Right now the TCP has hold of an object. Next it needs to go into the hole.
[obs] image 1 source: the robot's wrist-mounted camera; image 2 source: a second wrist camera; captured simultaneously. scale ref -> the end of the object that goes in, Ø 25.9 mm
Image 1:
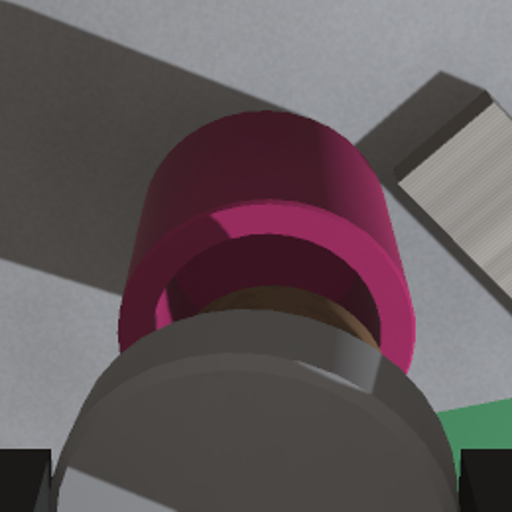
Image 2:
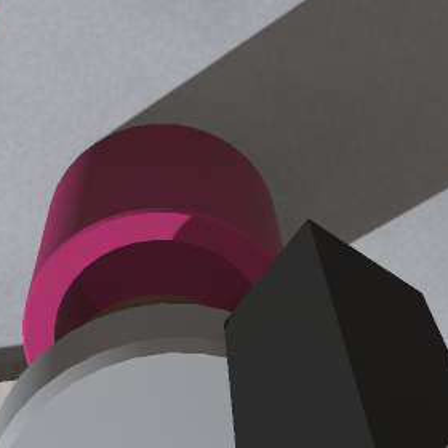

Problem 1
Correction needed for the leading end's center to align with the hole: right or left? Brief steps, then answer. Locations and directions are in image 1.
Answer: Leading end at (278, 384), hole at (266, 337)
Gap along the axis ≈ 9.6 mm
Pushed straight in, it lands at (277, 336)
Its miss has a component of 10.3 px right
Scale that way ≈ 8.69 px/mm
Offset = 10.3 / 8.69 = 1.2 mm
=> left
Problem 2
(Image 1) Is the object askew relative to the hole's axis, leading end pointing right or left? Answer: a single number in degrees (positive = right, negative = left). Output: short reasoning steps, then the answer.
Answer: Leading end at (278, 384)
10 mm back along its center line: (268, 442)
If it were straight, that would be at (280, 443)
The difference has a component of 12.5 px left
At about 10.17 px/mm, that's 12.5 / 10.17 = 1.2 mm
Its back end leans asin(1.2 / 10) = 7° that way, so its leading end points right
=> 7
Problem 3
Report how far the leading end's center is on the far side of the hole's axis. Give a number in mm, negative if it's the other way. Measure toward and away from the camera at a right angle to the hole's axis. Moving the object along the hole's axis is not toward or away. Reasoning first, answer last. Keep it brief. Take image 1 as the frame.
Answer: Image 1: leading end at (278, 384), hole at (266, 337)
Image 2: leading end at (156, 390), hole at (161, 336)
Let g be the gap along the axis, d the offset away from image 1's camera, and s the offset to the right in image 1
s ≈ 1.2 mm
In image 1 it looks 4.9 mm out along the axis: 0.52 g + 0.85 d - 0.01 s = 4.9
In image 2 it looks 6.0 mm out along the axis: 0.53 g - 0.46 d + 0.71 s = 6.0
Solving: g = 9.6 mm, d = -0.1 mm
=> -0.1
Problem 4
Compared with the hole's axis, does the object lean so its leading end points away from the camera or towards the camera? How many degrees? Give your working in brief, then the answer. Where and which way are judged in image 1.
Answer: Leading end at (278, 384)
10 mm back along its center line: (268, 442)
If it were straight, that would be at (280, 443)
The difference has a component of 1.0 px towards the camera
At about 8.71 px/mm, that's 1.0 / 8.71 = 0.1 mm
Its back end leans asin(0.1 / 10) = 1° that way, so its leading end points away from the camera
=> away, 1 degree
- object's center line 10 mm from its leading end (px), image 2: (162, 438)
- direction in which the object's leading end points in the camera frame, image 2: [-0.08, -0.19, 0.98]
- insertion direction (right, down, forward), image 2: [0.00, -0.29, 0.96]
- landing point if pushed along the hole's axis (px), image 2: (156, 344)
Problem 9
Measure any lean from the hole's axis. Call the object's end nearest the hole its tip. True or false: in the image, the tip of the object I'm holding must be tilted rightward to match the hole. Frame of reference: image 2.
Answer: True
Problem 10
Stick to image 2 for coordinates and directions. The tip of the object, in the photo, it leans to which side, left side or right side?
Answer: left
